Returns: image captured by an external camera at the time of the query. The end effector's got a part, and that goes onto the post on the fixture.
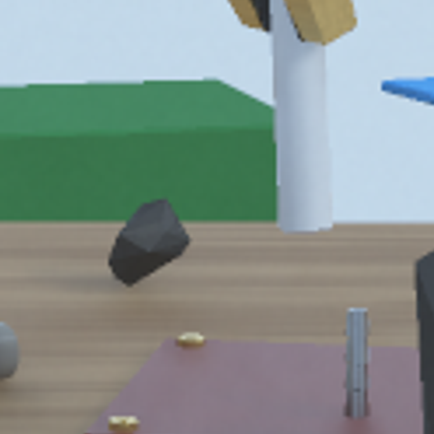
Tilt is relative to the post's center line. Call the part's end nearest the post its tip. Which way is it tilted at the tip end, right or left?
right
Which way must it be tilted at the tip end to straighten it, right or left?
left
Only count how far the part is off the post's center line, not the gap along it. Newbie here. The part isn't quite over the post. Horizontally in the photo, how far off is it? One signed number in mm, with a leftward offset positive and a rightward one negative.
+8 mm
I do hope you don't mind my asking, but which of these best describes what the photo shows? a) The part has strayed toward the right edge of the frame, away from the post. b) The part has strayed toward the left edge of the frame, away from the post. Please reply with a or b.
b
